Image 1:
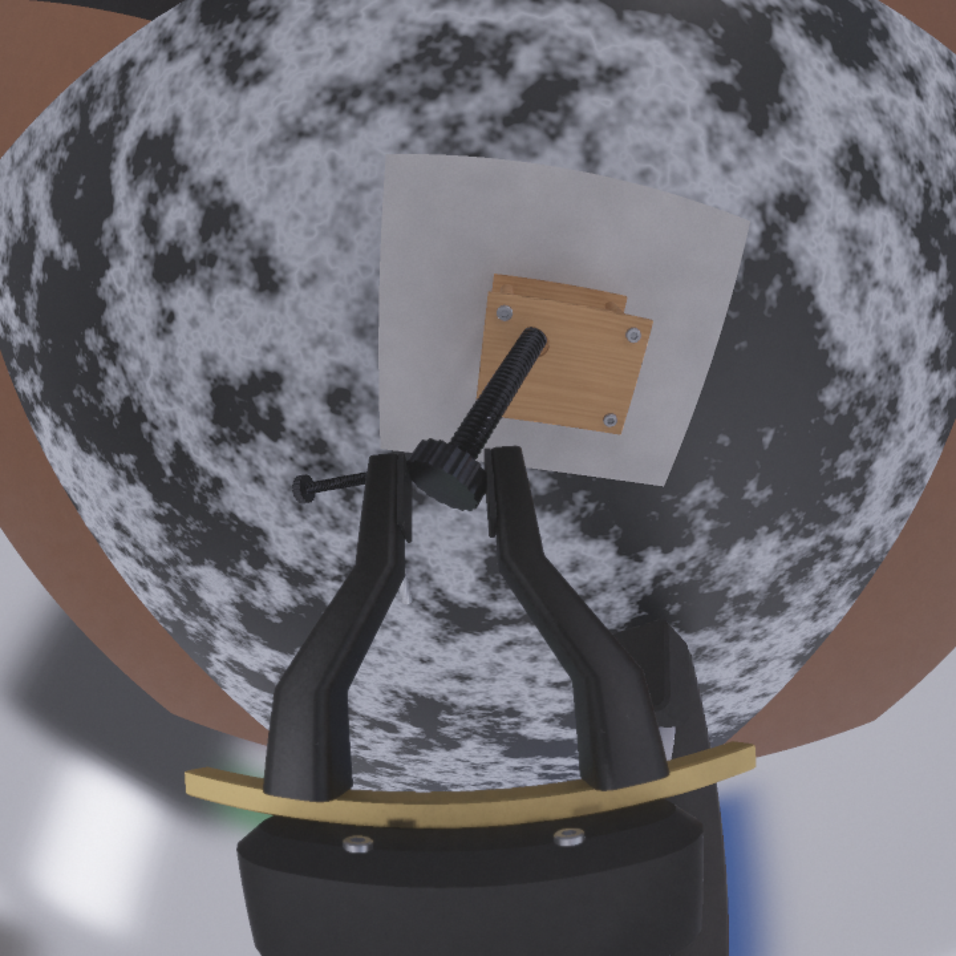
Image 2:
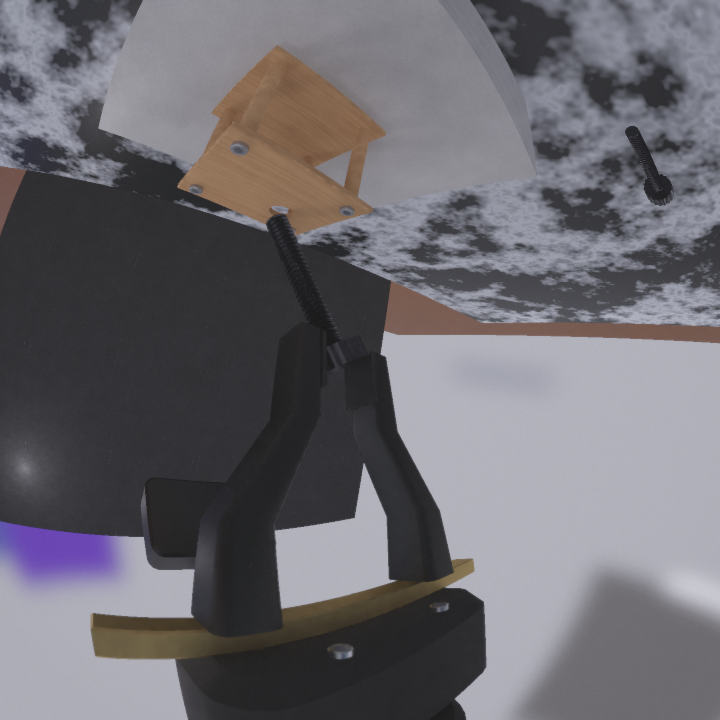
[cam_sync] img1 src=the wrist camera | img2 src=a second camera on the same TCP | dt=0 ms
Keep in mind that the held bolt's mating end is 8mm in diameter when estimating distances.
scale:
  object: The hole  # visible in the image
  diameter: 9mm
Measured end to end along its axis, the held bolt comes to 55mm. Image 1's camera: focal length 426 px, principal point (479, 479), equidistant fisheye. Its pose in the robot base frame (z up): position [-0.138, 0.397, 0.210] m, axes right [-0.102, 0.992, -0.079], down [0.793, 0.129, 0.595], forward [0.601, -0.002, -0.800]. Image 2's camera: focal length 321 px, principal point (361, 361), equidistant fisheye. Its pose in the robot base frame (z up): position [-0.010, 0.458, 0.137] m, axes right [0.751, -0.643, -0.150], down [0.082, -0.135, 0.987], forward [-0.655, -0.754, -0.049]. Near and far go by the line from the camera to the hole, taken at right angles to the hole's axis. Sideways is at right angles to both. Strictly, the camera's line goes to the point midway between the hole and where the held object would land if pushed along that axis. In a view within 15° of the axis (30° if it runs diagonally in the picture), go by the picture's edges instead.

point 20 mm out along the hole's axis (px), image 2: (268, 266)

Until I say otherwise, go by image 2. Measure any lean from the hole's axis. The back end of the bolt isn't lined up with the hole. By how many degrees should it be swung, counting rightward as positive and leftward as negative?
-31°

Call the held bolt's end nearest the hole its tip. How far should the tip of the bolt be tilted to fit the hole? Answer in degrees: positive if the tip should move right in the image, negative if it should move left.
+31°
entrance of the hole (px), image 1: (534, 344)
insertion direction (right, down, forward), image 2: [0.15, -0.99, 0.05]

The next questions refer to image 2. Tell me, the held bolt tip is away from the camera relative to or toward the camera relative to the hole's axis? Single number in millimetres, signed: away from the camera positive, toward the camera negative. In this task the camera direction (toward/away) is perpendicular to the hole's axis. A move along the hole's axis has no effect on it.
2.8

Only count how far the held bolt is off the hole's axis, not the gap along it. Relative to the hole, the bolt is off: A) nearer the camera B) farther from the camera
B
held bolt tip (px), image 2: (276, 220)
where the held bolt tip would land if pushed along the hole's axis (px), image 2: (277, 215)
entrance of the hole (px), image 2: (281, 212)
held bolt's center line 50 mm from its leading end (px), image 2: (333, 352)
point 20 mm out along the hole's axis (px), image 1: (537, 368)
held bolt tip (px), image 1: (535, 336)
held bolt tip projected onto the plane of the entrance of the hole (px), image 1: (534, 334)

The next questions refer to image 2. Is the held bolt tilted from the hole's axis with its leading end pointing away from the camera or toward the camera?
away

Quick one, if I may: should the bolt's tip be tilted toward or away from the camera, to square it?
Toward
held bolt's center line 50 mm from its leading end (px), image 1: (451, 469)

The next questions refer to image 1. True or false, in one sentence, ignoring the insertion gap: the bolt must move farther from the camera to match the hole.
True, it must move farther from the camera.
